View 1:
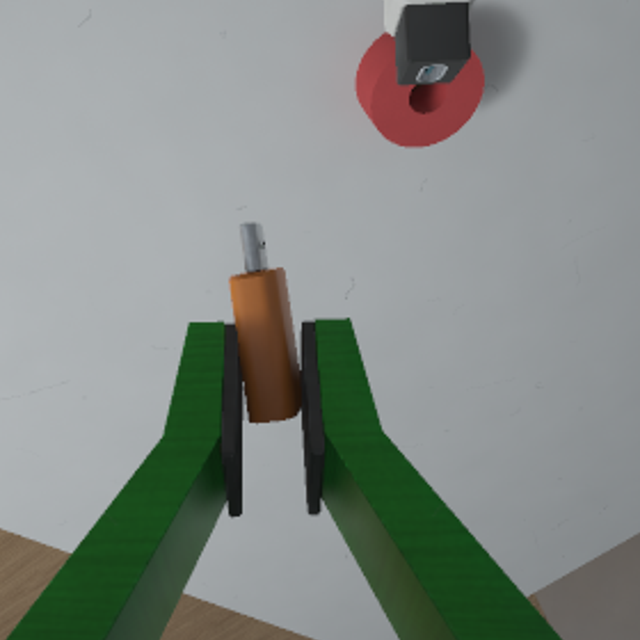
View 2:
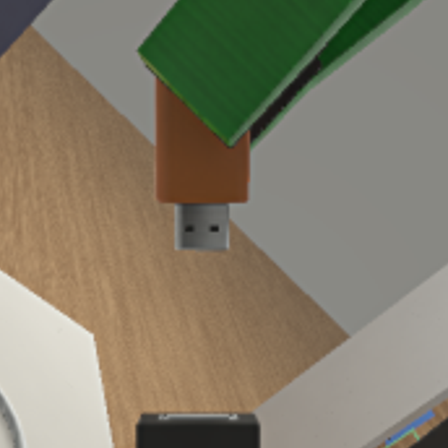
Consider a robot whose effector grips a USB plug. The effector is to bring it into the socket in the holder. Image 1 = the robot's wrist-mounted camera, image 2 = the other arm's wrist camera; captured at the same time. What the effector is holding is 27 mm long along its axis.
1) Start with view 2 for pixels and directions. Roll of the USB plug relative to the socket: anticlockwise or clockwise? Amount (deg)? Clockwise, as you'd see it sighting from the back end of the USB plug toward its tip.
3.2 deg anticlockwise

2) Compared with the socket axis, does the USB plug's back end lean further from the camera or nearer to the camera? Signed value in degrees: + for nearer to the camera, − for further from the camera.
7.0

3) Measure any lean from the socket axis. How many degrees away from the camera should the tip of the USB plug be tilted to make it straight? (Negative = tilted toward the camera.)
-7.0°

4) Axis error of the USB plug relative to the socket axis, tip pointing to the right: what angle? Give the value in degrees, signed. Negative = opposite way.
-0.6

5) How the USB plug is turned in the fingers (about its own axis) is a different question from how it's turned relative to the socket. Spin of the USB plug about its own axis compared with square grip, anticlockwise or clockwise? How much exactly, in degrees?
8.4 deg anticlockwise

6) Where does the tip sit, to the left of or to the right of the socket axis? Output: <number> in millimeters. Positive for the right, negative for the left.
0

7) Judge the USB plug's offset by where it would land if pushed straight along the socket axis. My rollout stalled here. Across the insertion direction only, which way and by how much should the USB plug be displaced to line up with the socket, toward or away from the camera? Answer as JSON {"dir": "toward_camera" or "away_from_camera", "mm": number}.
{"dir": "toward_camera", "mm": 27}

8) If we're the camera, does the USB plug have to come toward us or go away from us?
toward us
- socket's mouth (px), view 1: [431, 73]
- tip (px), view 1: [250, 223]
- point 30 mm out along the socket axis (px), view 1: [441, 279]
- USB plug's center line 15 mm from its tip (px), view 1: [265, 326]
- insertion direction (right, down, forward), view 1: [-0.03, -1.00, 0.09]
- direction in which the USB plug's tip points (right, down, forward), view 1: [-0.15, -0.98, 0.11]
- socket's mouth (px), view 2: [198, 417]
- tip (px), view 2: [201, 250]
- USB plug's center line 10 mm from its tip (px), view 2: [202, 182]
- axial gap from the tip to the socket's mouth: 21 mm
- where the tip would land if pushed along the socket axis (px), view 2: [201, 389]
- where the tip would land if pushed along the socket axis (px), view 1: [247, 81]
